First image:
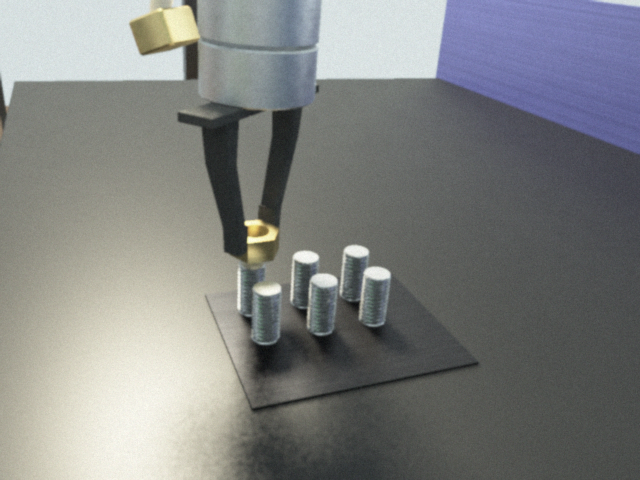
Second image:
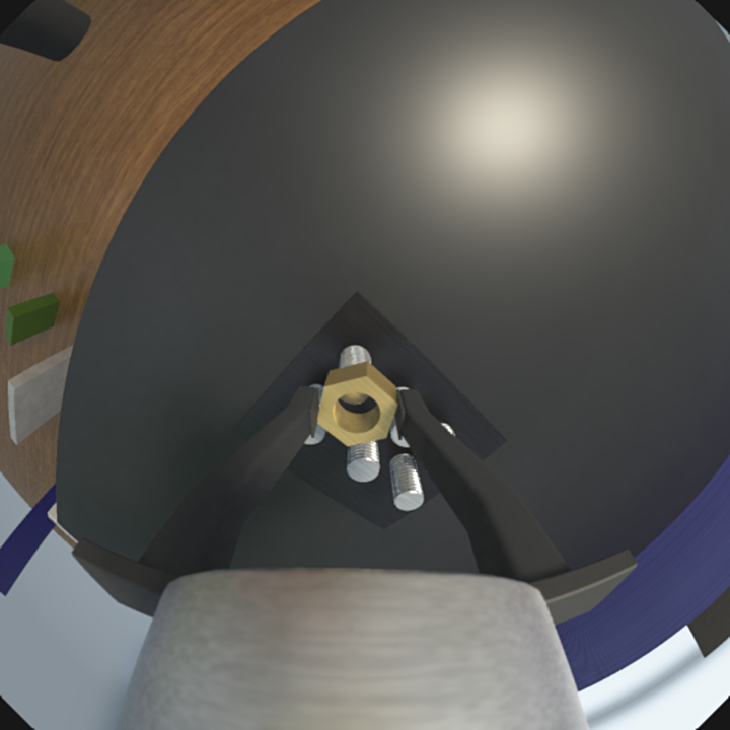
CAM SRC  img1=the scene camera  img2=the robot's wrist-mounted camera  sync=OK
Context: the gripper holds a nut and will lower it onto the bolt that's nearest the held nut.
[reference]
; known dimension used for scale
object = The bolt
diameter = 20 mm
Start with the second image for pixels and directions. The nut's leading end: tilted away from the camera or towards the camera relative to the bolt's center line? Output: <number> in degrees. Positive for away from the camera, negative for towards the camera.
-1

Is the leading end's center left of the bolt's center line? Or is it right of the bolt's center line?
Right

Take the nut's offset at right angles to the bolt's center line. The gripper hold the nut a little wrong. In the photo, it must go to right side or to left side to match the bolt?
Left side

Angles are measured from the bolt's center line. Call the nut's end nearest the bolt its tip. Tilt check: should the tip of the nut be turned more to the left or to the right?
left

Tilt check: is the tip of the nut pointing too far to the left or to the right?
right

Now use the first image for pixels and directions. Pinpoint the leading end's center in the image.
[254, 252]

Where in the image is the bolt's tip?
[252, 262]

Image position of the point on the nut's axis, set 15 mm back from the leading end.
[254, 233]

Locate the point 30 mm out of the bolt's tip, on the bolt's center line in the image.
[253, 225]

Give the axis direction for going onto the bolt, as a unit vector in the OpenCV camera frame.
[-0.07, 0.90, 0.42]

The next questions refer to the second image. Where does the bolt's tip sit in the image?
[353, 387]

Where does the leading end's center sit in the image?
[358, 395]

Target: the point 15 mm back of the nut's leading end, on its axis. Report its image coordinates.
[356, 411]

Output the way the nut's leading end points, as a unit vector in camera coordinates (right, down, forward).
[0.03, -0.38, 0.93]

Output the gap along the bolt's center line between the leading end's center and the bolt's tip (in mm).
8 mm

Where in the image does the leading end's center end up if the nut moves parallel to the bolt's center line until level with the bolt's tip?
[358, 388]

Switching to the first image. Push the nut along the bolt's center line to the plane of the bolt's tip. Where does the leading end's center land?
[254, 261]
